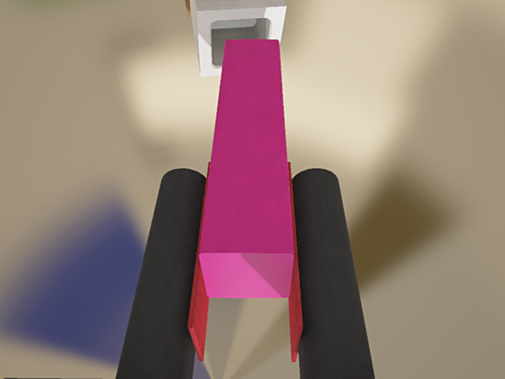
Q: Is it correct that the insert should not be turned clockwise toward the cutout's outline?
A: No

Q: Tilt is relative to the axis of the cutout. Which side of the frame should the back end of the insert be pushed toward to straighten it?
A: Right

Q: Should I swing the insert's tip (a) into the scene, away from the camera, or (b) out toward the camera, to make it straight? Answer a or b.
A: b

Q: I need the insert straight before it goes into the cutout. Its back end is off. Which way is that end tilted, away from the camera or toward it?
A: Toward the camera.

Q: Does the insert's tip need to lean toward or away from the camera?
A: It needs to lean toward the camera.

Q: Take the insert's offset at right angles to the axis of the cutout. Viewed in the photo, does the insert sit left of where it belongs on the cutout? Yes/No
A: No

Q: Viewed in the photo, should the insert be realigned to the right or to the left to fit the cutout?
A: Left

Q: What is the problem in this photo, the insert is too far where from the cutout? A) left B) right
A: B

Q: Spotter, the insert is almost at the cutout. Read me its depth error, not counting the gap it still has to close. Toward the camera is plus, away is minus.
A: -1 mm

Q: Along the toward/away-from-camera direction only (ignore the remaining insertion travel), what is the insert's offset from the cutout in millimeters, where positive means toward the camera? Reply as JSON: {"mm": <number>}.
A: {"mm": -1}
